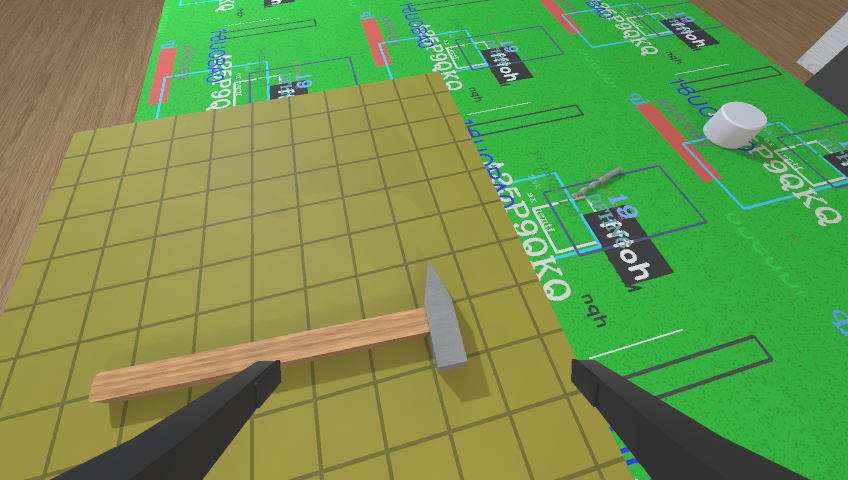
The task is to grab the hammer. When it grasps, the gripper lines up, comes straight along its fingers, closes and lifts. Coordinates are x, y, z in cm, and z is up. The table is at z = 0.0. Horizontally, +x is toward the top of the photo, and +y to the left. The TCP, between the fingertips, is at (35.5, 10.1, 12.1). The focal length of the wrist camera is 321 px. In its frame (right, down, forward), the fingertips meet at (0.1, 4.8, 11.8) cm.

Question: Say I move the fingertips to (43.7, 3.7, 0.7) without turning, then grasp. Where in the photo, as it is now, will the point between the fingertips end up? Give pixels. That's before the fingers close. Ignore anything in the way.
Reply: (505, 281)

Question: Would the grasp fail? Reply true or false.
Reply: true
